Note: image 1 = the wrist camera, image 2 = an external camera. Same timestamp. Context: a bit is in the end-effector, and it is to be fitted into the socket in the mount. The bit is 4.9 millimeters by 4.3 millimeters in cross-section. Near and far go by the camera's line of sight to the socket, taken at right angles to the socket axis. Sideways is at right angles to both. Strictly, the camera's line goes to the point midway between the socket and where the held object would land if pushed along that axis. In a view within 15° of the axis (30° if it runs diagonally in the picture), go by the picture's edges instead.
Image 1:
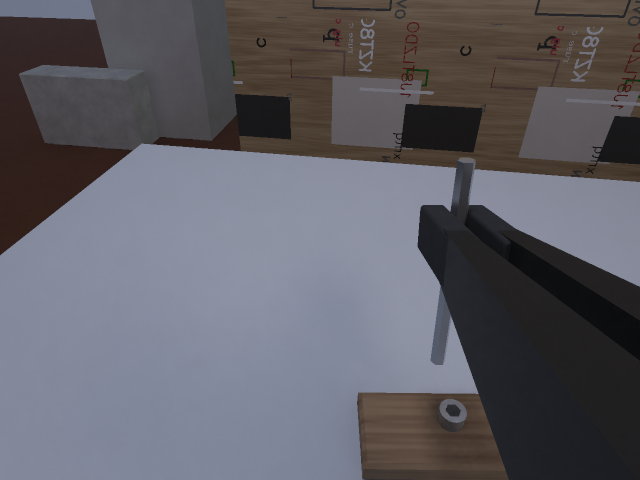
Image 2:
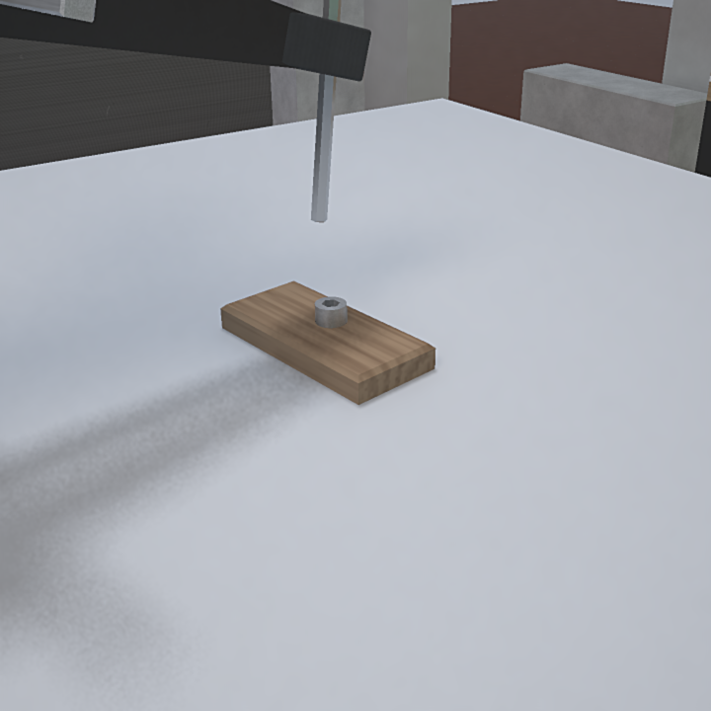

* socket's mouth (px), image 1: (453, 410)
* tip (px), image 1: (437, 361)
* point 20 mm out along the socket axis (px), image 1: (463, 375)
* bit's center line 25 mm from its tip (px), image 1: (446, 300)
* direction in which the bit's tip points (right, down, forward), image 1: [0.02, 0.89, 0.46]
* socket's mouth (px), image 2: (330, 303)
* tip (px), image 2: (318, 220)
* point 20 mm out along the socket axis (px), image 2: (328, 240)
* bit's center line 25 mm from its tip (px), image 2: (324, 135)
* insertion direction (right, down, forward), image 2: [0.01, 0.89, 0.46]
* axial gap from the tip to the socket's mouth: 23 mm
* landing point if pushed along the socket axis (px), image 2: (321, 291)
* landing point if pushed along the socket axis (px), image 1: (427, 401)
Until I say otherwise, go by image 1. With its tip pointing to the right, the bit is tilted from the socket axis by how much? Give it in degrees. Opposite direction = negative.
4
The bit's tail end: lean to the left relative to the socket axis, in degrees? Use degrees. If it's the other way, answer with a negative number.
4
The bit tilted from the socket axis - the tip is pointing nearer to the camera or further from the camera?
nearer
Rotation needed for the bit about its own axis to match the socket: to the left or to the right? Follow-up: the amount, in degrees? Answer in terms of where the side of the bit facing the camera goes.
left, 1 degree
